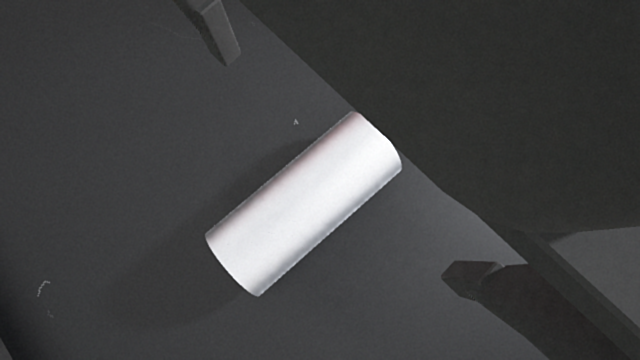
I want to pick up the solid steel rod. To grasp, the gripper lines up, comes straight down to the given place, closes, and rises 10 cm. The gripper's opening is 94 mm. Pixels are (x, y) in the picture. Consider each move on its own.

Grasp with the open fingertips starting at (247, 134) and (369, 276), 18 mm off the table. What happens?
It's held firmly, and lifts cleanly.

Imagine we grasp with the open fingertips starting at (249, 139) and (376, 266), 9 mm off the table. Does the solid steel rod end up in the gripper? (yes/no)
yes

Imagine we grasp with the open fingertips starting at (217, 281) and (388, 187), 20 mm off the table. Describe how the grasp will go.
A finger hits the solid steel rod on the way in.

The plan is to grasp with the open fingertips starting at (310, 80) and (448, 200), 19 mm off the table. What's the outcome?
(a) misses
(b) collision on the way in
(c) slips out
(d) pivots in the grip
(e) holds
c

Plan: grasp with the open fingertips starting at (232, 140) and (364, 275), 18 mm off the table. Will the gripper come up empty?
No
